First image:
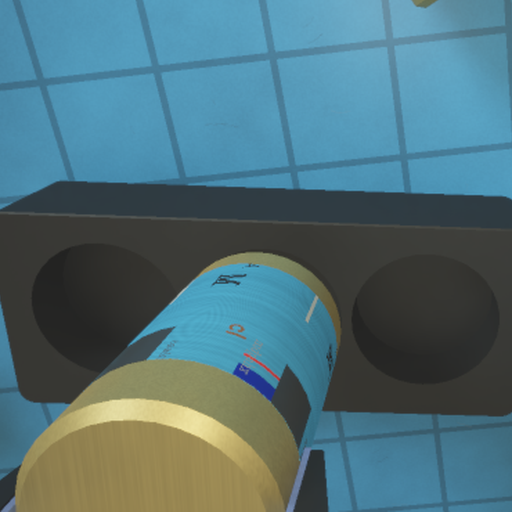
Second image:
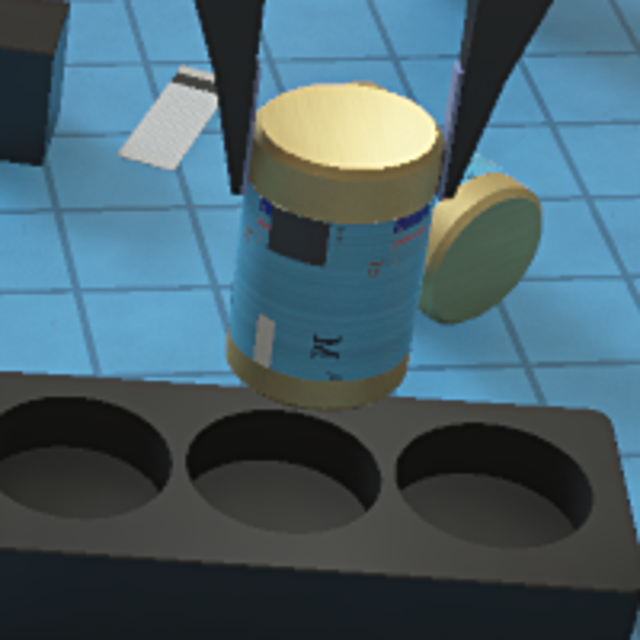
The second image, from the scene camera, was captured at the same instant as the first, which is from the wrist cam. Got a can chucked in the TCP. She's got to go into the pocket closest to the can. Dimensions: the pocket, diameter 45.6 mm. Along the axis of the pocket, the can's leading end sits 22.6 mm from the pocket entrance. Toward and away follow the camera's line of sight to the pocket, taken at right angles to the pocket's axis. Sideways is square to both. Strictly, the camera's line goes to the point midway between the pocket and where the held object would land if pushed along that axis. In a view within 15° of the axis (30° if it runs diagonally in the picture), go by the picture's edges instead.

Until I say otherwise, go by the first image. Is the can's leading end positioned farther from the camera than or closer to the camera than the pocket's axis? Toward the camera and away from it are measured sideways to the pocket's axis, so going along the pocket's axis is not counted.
Closer
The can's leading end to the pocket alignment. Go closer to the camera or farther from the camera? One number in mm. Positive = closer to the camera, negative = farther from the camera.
-13
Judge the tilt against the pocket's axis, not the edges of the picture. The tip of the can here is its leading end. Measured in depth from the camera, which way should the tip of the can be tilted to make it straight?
Toward the camera
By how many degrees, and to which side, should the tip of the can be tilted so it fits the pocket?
3° to the left
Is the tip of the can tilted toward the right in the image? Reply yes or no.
yes
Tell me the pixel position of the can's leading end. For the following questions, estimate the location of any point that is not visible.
[262, 324]
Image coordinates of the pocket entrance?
[267, 316]
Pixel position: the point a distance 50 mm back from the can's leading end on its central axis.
[181, 465]
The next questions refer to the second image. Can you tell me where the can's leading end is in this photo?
[314, 364]
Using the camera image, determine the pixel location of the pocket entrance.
[283, 470]
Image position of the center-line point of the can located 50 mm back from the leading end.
[341, 177]
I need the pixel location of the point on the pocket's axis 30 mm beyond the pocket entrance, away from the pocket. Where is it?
[301, 369]
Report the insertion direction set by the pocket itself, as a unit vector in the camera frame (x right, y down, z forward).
[-0.01, 0.76, 0.65]
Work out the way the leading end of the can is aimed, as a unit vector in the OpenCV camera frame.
[0.01, 0.80, 0.60]
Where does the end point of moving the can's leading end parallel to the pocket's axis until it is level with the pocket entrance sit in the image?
[301, 440]
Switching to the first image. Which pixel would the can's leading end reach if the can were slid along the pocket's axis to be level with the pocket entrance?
[281, 283]
